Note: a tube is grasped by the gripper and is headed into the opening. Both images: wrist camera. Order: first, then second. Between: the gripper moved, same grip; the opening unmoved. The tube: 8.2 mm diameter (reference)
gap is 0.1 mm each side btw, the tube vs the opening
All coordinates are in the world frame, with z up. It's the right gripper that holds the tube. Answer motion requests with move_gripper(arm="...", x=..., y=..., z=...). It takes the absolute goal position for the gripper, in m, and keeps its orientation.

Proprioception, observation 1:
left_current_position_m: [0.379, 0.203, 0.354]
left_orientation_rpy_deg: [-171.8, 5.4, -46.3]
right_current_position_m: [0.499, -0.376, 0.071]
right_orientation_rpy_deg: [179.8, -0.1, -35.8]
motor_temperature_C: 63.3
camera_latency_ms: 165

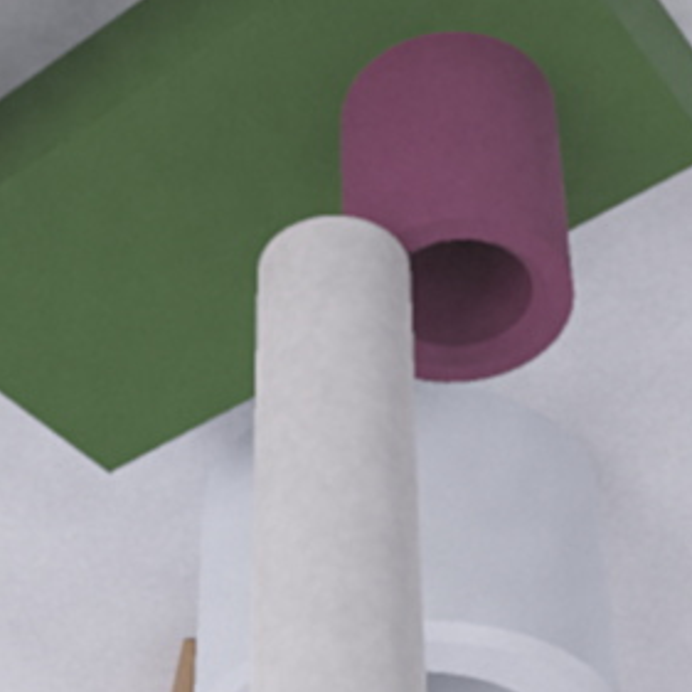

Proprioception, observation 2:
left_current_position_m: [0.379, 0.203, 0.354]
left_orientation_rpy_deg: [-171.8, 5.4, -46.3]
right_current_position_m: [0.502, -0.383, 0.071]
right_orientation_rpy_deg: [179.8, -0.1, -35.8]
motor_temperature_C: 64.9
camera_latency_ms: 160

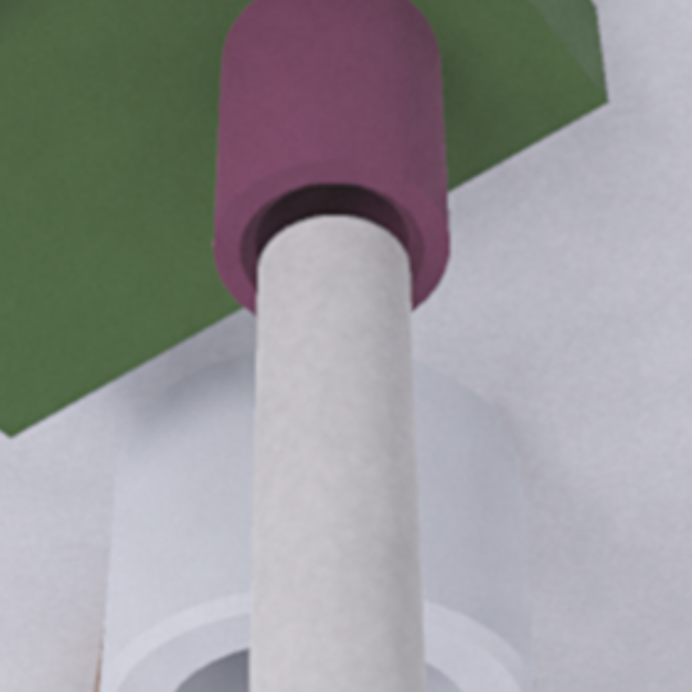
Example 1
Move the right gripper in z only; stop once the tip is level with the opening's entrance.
move_gripper(arm="right", x=0.502, y=-0.383, z=0.069)

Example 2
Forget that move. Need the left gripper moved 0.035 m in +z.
move_gripper(arm="left", x=0.379, y=0.203, z=0.389)
